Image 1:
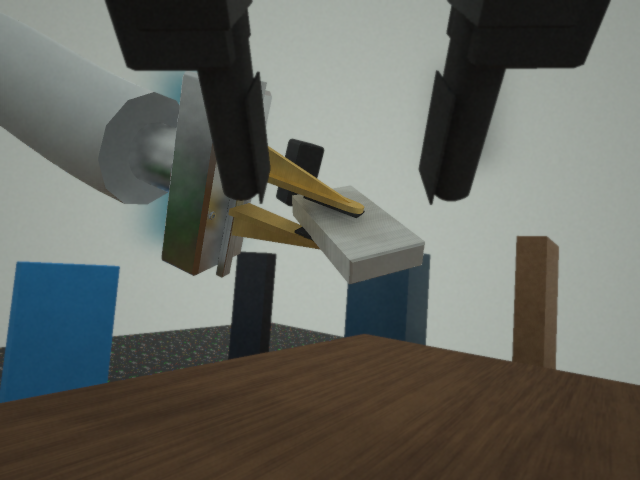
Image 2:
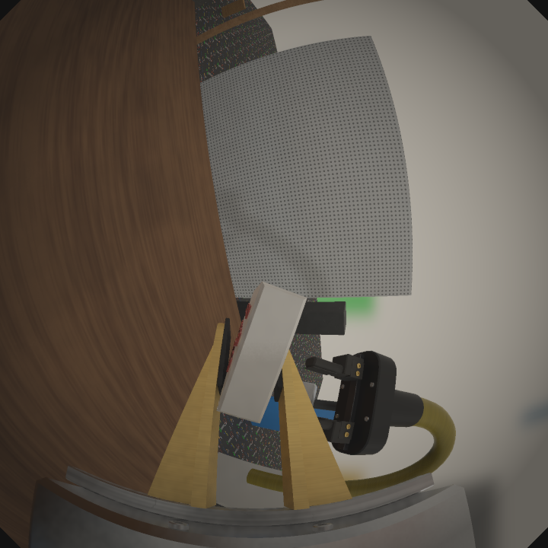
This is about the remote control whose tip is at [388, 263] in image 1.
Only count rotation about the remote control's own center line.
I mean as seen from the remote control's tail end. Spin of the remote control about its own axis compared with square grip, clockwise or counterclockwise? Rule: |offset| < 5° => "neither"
clockwise

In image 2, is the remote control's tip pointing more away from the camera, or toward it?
away

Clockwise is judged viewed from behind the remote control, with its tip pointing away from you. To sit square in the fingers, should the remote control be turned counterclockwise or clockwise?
counterclockwise
